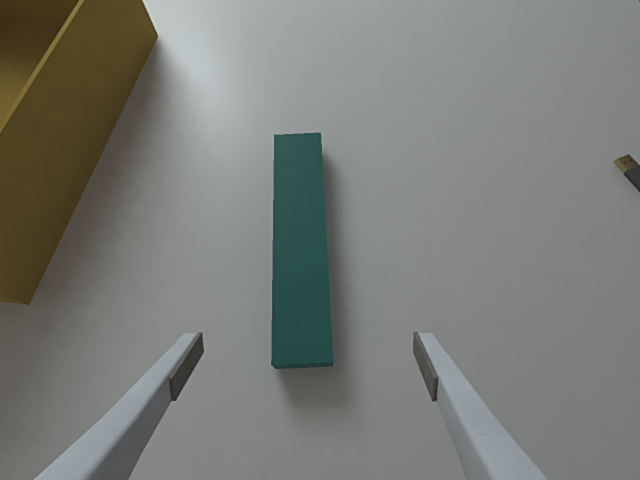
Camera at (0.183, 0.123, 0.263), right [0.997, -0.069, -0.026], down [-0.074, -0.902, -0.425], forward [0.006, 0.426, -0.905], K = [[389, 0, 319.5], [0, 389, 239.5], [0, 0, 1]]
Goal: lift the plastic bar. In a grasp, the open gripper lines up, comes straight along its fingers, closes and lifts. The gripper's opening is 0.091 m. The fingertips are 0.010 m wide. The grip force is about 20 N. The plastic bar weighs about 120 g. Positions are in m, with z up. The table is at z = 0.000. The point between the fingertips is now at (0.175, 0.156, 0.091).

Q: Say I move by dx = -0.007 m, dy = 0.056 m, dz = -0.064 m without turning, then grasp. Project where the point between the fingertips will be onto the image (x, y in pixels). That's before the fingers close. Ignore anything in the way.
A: (298, 273)

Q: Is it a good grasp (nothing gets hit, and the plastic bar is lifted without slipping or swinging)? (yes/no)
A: no

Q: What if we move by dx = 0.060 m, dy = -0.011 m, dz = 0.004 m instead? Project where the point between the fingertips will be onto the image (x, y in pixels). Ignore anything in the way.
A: (454, 356)

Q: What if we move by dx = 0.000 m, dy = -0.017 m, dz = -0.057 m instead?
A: (314, 392)
